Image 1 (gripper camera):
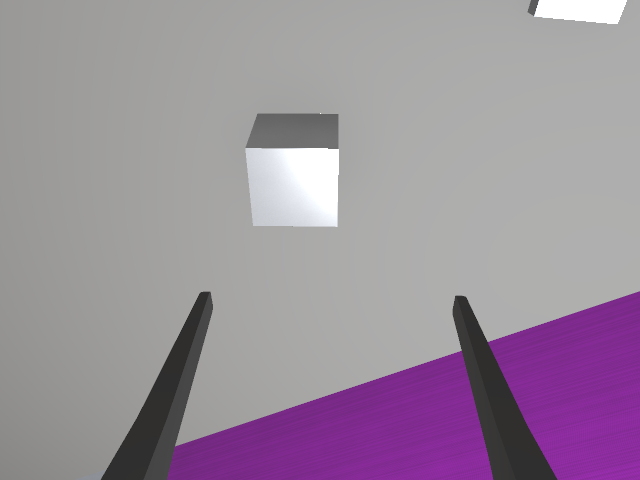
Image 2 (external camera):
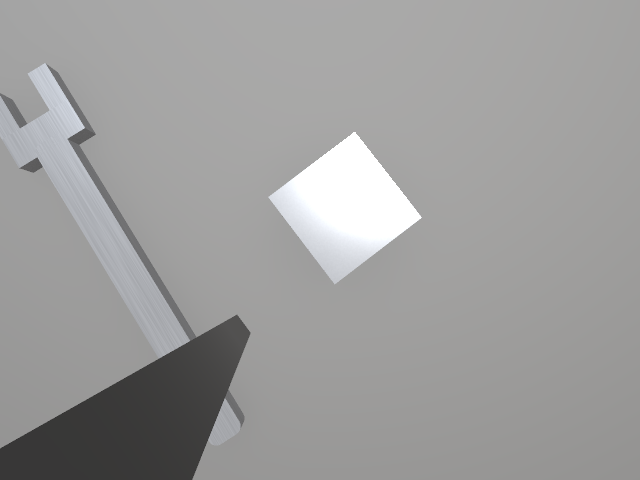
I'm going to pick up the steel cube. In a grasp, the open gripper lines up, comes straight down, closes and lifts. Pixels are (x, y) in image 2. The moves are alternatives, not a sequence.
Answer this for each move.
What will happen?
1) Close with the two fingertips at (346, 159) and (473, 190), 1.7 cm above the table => A finger hits the steel cube on the way in.
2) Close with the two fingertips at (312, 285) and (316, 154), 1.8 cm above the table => It slips out as the fingers close.
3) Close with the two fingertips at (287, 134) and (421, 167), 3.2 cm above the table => It slips out as the fingers close.
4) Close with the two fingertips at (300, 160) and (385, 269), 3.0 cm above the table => It's held firmly, and lifts cleanly.
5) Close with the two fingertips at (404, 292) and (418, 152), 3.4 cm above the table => It slips out as the fingers close.
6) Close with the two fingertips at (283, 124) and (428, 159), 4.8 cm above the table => It slips out as the fingers close.
